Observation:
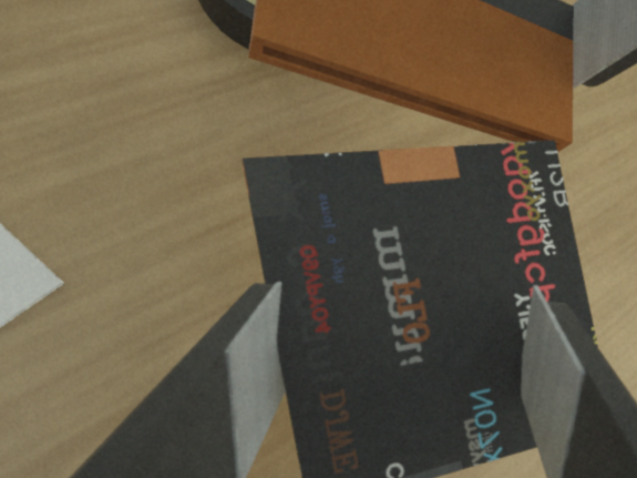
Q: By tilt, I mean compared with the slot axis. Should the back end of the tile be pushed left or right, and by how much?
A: Left, 14.8°

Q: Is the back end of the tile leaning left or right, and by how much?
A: Right, 14.8°

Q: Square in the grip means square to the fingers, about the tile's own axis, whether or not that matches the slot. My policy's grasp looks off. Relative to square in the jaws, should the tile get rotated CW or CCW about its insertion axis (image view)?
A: CCW

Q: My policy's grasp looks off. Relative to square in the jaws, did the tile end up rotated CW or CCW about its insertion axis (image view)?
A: CW

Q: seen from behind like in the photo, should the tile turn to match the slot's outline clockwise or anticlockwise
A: clockwise

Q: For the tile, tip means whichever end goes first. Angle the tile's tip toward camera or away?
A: away

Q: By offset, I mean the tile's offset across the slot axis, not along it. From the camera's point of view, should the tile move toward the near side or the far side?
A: Toward the far side.

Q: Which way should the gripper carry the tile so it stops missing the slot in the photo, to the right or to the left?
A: It should carry it to the right.

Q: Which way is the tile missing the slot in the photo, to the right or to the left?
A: It's missing it to the left.
